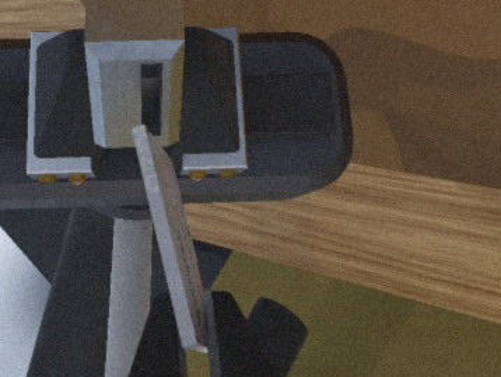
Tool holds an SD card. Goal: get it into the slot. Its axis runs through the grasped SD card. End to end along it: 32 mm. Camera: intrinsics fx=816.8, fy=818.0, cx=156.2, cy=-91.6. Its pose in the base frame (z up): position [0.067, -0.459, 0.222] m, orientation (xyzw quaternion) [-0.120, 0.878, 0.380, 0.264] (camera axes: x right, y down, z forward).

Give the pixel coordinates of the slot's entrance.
(151, 102)
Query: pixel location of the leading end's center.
(152, 143)
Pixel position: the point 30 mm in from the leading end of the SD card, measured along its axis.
(199, 334)
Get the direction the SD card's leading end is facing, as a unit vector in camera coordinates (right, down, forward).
[-0.24, -0.82, 0.52]
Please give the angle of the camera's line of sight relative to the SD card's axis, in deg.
74°
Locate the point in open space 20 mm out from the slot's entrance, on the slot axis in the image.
(155, 210)
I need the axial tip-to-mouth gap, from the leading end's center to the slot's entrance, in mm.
9.5 mm
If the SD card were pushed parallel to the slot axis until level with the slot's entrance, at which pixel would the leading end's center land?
(150, 94)
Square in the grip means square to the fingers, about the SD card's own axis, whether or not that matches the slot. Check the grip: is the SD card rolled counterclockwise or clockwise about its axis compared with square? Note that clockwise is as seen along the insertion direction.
counterclockwise
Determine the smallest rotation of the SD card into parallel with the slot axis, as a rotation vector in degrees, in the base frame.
[8, 12, 6]
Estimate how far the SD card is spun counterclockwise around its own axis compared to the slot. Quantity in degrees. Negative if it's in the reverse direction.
13
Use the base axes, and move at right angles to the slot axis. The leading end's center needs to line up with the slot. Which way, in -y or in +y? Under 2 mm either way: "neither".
+y
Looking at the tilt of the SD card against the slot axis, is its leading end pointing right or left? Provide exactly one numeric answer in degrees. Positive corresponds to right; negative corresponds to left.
-12
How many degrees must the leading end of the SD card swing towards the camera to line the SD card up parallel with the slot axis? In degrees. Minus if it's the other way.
-11
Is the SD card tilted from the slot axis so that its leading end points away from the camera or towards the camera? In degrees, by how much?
towards, 11°
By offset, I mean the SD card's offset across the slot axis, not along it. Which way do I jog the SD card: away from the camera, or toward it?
away
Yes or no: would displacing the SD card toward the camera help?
No
